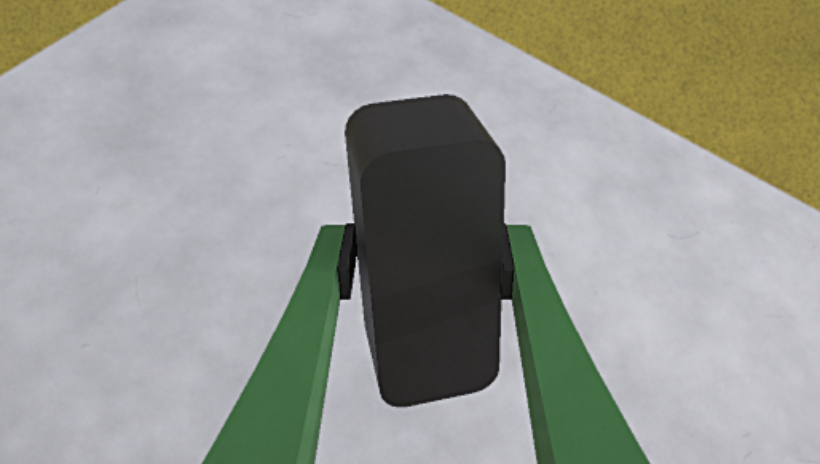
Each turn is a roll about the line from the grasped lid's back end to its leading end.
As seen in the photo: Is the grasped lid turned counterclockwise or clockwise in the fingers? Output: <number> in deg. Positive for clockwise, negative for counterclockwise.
-2

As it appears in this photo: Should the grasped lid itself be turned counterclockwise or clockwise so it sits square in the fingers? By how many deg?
clockwise, 2°

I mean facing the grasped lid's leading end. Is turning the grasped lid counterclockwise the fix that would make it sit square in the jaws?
yes
